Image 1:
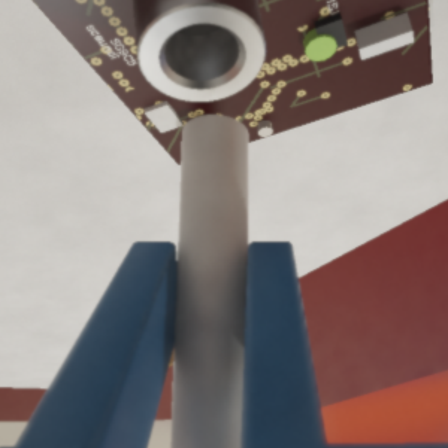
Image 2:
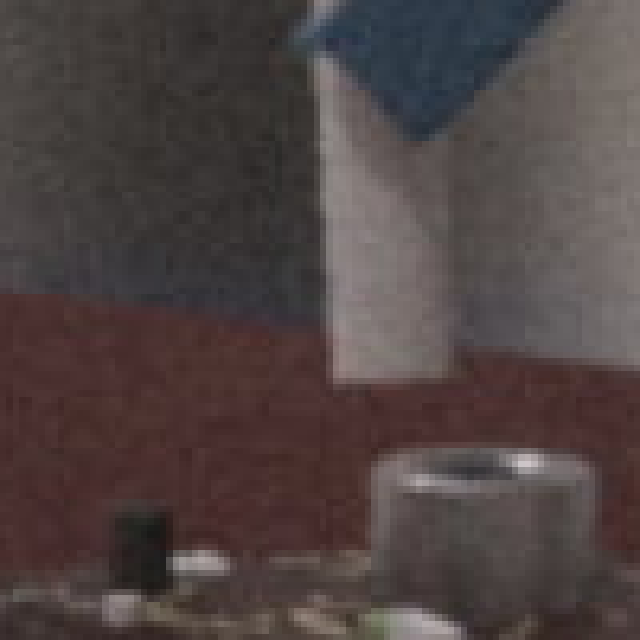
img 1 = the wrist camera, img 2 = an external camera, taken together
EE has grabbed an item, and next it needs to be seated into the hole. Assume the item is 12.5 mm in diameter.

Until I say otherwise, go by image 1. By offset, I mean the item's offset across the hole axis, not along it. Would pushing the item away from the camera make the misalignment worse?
Yes
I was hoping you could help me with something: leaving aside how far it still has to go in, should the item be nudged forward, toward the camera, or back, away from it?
forward
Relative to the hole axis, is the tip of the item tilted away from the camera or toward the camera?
toward
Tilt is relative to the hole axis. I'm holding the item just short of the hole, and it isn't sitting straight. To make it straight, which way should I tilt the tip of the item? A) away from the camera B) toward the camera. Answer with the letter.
A
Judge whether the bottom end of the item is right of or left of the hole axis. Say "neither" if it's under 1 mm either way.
neither
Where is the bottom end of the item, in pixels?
[215, 134]
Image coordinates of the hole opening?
[202, 58]
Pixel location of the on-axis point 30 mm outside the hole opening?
[222, 205]
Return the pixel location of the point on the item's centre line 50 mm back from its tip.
[210, 399]
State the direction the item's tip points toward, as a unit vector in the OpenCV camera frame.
[-0.01, -0.96, 0.28]
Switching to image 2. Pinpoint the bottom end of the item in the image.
[394, 377]
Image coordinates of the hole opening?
[485, 466]
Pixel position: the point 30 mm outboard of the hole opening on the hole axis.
[491, 172]
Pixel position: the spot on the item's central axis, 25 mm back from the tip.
[382, 128]
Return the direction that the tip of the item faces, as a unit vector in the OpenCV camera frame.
[0.05, 0.99, 0.15]
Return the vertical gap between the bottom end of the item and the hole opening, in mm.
9.2 mm
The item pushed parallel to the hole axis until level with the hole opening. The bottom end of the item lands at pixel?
[393, 467]
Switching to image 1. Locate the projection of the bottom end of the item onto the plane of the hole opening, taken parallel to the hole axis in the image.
[210, 95]
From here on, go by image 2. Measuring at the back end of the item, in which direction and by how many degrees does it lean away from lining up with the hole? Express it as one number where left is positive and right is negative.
+4°
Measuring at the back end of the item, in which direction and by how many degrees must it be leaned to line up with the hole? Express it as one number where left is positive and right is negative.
-4°
